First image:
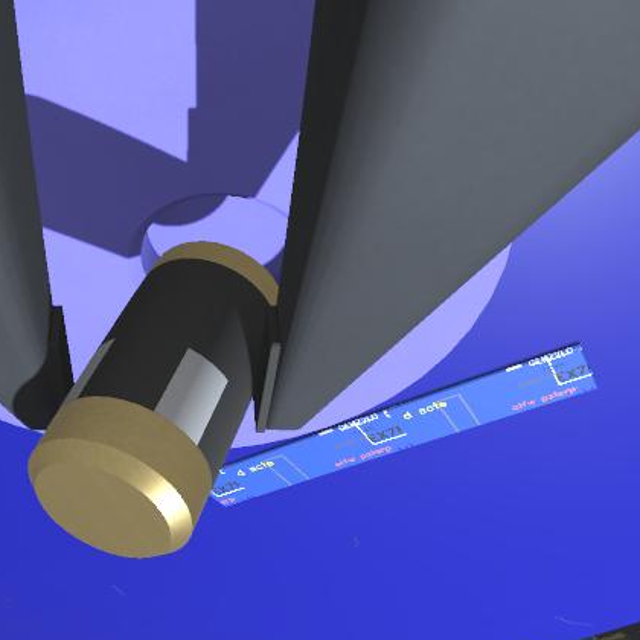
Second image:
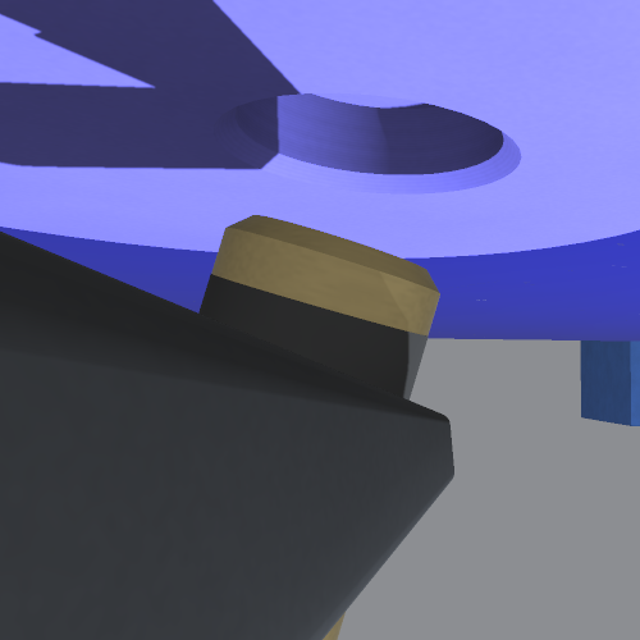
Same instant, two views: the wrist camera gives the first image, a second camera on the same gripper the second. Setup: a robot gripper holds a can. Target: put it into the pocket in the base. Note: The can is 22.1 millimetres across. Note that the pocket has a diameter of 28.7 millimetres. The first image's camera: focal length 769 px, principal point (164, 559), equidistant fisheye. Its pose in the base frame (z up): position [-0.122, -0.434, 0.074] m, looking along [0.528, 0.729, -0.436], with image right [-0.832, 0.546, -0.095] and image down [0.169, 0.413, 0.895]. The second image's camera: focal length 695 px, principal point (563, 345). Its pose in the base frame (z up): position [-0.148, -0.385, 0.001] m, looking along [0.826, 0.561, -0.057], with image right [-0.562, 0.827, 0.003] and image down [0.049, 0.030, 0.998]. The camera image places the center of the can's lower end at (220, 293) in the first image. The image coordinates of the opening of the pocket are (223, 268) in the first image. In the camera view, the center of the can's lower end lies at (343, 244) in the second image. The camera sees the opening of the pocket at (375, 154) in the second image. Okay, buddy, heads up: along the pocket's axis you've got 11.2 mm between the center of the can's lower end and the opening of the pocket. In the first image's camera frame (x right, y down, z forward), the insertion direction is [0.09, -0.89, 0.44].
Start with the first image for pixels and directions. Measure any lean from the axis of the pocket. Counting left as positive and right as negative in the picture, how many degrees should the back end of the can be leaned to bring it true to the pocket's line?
-16°

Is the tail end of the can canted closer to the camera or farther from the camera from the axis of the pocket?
Closer

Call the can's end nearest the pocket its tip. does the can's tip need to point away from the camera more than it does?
no

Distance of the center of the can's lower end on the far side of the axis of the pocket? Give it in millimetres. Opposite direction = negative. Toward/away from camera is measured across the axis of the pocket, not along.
-5

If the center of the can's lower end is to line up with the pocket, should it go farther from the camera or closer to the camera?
Farther
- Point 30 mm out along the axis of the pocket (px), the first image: (213, 406)
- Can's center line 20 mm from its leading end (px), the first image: (174, 377)
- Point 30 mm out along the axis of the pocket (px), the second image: (372, 422)
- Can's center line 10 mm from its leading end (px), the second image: (316, 336)
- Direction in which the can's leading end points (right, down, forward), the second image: [0.28, -0.96, 0.02]
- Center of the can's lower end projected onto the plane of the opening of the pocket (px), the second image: (345, 140)
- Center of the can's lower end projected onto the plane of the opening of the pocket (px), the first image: (223, 247)

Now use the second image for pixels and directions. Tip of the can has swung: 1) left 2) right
2

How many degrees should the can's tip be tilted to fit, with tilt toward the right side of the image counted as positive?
-15°
